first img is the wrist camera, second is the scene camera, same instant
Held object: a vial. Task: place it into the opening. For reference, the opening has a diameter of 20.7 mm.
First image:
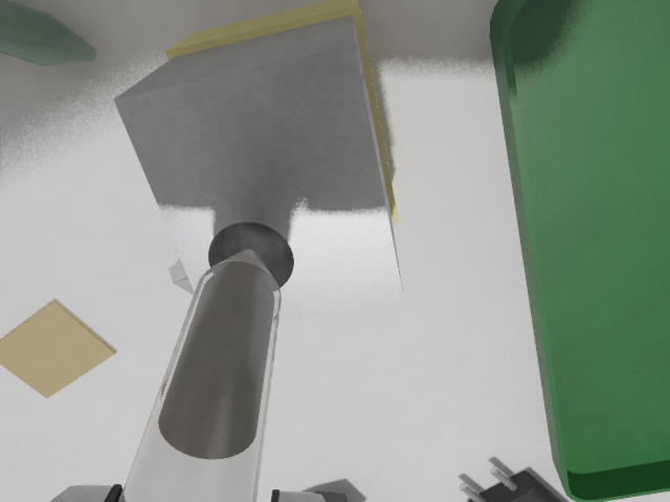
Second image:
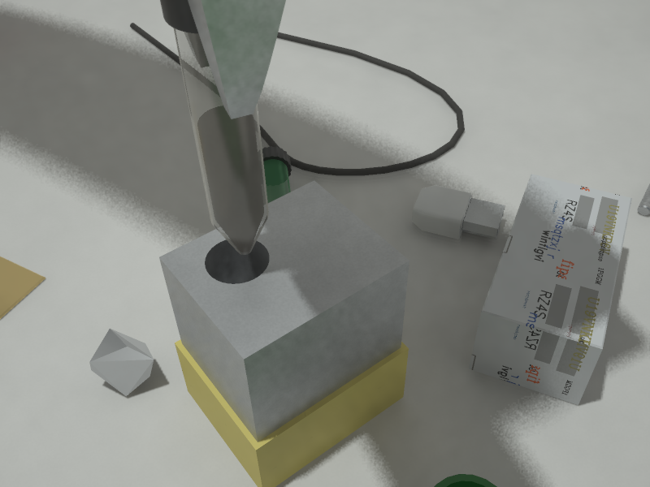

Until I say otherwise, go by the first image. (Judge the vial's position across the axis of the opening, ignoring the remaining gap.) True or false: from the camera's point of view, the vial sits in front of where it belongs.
True
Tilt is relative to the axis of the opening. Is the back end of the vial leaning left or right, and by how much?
Right, 2°
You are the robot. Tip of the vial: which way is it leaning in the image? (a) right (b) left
b
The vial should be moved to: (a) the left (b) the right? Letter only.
b
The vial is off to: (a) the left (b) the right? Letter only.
a
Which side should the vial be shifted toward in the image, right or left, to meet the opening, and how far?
Right, 1 mm
